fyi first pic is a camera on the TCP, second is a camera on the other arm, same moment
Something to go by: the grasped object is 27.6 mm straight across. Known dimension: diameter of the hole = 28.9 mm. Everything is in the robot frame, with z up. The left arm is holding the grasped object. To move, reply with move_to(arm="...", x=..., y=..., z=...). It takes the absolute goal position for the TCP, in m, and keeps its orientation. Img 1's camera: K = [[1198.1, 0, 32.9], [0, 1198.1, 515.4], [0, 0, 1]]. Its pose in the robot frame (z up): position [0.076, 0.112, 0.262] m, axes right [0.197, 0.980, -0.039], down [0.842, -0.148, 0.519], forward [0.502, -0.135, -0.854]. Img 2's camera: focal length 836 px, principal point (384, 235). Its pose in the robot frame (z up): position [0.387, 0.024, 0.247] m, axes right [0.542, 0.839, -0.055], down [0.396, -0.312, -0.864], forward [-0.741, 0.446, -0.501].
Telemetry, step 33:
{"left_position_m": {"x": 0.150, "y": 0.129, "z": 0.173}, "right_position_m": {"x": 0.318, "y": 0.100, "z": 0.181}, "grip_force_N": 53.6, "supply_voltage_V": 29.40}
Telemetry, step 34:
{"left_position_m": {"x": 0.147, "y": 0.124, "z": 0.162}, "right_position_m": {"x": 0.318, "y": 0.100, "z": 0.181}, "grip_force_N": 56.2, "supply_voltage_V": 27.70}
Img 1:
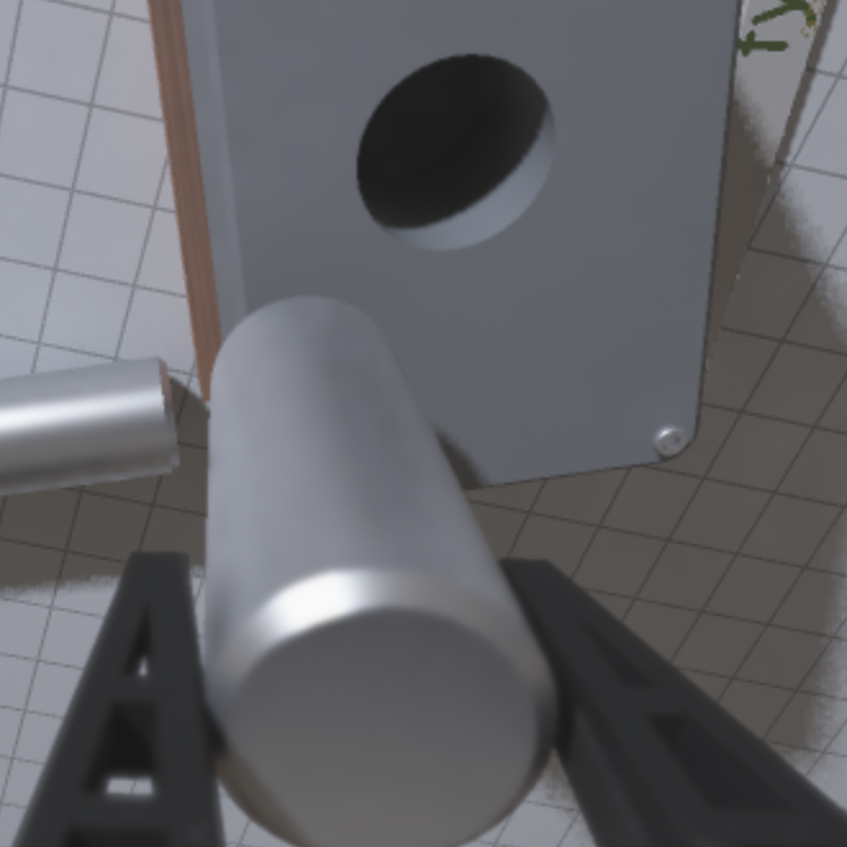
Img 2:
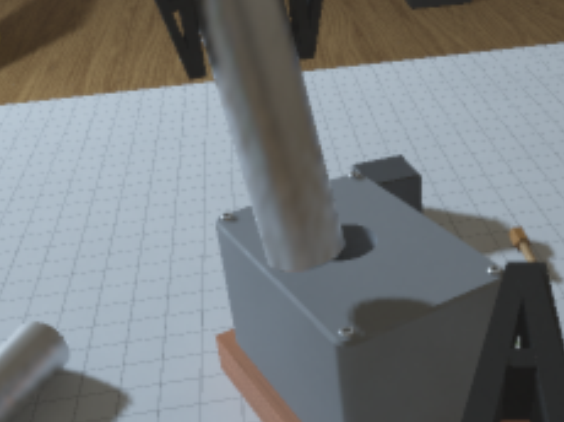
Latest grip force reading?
56.2 N
